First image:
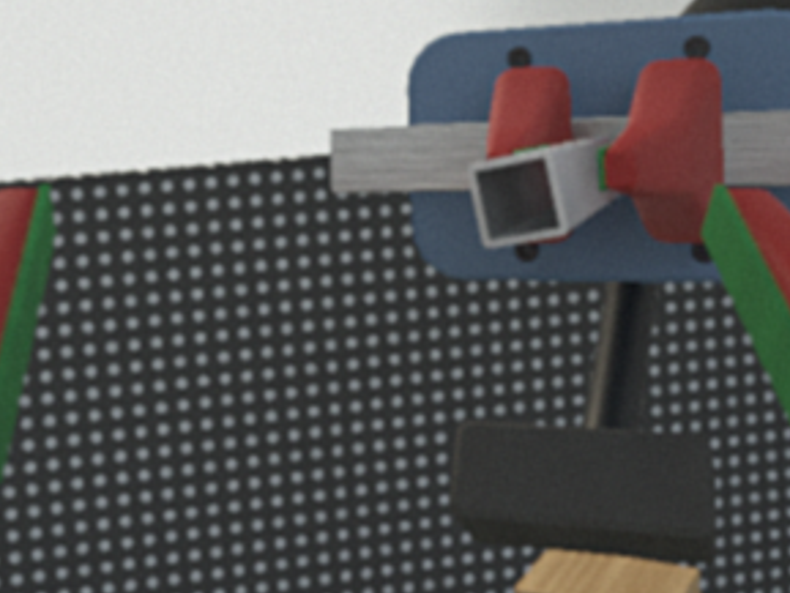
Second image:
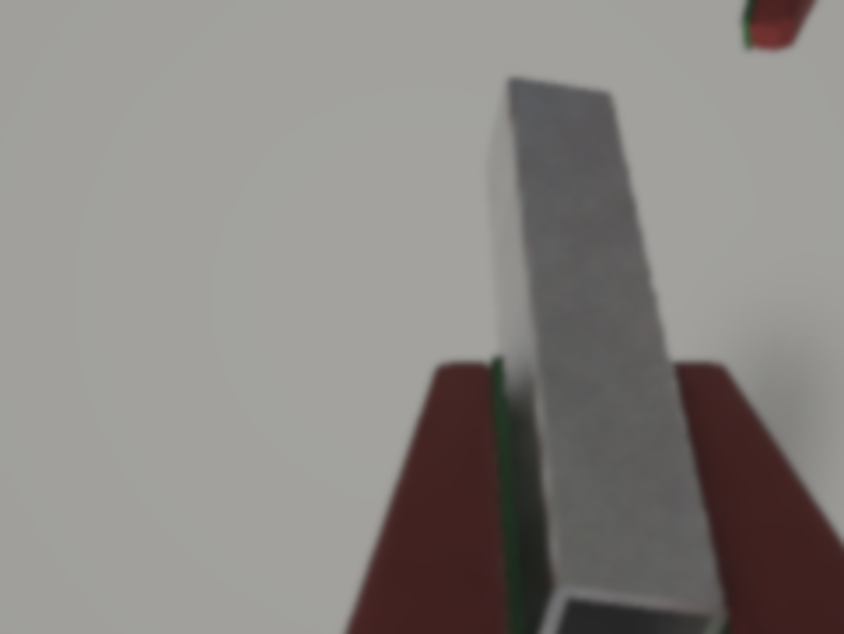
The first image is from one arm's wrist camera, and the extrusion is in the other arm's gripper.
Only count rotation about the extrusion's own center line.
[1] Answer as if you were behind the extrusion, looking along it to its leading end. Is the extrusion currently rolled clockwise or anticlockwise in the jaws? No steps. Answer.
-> Clockwise
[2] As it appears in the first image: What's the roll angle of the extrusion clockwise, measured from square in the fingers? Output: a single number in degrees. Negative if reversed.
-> -10.1
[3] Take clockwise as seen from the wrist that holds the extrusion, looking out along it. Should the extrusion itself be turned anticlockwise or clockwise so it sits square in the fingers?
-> Anticlockwise
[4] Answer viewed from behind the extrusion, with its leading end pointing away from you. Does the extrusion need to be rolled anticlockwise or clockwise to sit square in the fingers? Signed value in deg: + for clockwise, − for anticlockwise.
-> -10.1
